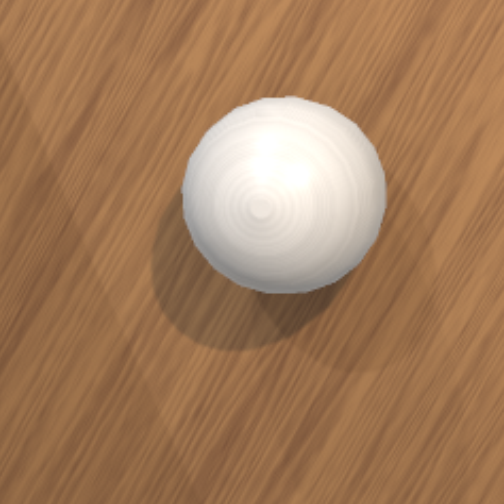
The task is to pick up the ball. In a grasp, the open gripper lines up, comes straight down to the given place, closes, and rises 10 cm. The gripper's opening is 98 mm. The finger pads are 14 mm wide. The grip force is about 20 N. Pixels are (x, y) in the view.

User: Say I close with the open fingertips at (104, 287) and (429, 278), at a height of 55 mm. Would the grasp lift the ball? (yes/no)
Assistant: no
